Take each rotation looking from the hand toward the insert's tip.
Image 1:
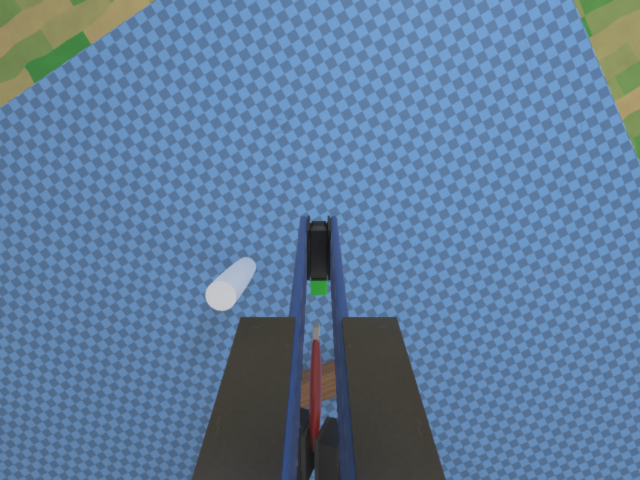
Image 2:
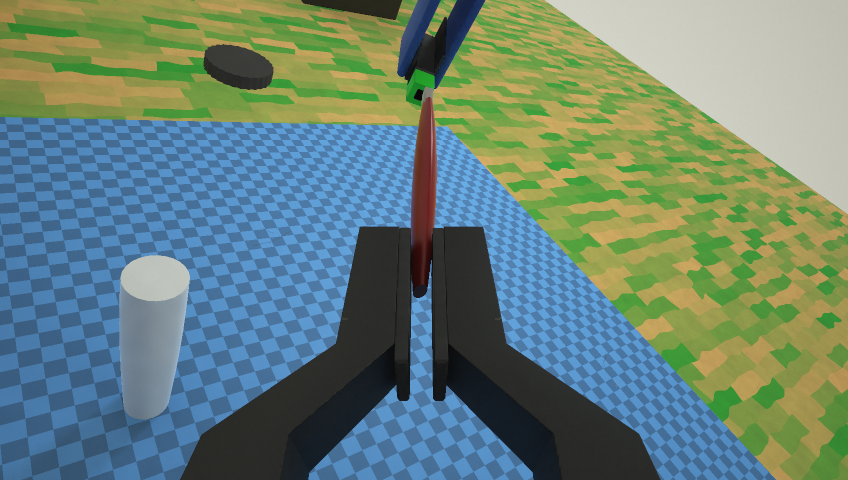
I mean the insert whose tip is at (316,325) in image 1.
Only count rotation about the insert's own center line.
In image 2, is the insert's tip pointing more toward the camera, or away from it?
away
